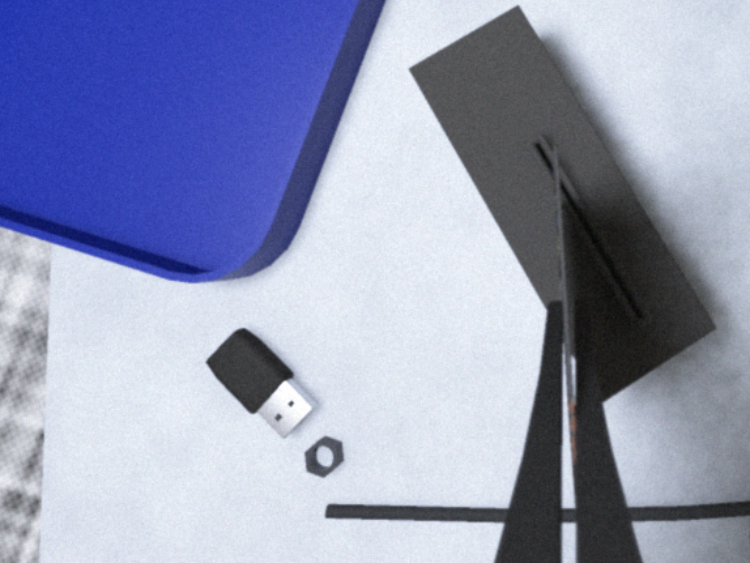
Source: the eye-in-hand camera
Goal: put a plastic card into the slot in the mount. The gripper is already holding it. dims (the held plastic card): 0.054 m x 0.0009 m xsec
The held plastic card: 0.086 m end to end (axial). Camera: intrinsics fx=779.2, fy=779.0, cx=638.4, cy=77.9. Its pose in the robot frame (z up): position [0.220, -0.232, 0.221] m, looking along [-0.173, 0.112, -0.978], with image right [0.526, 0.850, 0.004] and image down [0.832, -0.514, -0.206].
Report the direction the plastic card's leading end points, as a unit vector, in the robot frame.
[0.00, -0.11, -0.99]

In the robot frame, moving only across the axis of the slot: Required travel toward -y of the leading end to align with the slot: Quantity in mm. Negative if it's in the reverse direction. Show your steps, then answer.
Move to the right ≈ 6.0 mm, along [0.53, 0.85, 0.00]
Move toward the bottom of the picture ≈ -19.7 mm, along [0.85, -0.53, 0.00]
y: 6.0 × 0.85 + -19.7 × -0.53 = 15.5 mm
Answer: -15.5

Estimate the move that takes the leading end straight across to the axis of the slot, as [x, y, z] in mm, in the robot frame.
[-13.6, 15.5, 0.0]

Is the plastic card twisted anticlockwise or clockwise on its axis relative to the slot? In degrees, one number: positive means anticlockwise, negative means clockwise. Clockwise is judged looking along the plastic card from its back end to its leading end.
-27

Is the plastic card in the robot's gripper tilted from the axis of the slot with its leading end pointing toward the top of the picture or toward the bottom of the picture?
down

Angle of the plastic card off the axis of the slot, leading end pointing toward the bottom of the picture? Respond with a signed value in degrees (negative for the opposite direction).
3

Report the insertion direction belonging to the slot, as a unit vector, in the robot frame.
[0.00, 0.00, -1.00]

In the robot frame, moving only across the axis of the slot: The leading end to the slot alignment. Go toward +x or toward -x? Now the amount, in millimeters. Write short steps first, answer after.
Move to the right ≈ 6.0 mm, along [0.53, 0.85, 0.00]
Move toward the bottom of the picture ≈ -19.7 mm, along [0.85, -0.53, 0.00]
x: 6.0 × 0.53 + -19.7 × 0.85 = -13.6 mm
Answer: 13.6 mm -x

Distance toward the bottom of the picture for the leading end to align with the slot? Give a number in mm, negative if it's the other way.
-19.7

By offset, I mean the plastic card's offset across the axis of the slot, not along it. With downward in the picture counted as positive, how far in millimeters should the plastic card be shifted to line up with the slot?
-19.7 mm

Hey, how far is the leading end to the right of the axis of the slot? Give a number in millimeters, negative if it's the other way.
-6.0

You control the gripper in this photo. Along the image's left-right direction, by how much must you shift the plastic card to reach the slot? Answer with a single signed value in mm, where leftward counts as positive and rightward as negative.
-6.0 mm

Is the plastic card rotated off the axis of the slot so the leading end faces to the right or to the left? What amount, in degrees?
5° left

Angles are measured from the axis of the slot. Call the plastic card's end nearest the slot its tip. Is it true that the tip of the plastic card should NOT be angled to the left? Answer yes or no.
yes

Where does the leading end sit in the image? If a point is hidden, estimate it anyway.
[562, 305]

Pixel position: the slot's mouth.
[587, 229]

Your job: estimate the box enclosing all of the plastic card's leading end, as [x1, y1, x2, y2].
[555, 207, 571, 411]

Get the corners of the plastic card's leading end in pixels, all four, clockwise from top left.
[555, 207], [558, 207], [571, 410], [567, 411]

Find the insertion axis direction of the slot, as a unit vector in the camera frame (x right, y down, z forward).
[0.00, 0.21, 0.98]

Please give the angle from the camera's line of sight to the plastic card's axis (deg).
1

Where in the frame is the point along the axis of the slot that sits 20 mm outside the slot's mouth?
[582, 227]

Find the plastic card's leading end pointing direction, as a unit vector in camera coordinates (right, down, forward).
[-0.10, 0.26, 0.96]

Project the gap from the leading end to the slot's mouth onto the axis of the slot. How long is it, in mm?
Can't tell exactly from nearly end-on: roughly 0 to 5 mm. A look from the side would settle it.

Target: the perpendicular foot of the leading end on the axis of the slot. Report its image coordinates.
[587, 228]

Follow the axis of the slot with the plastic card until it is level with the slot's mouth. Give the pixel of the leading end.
[563, 305]

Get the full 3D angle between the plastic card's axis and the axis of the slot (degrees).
6
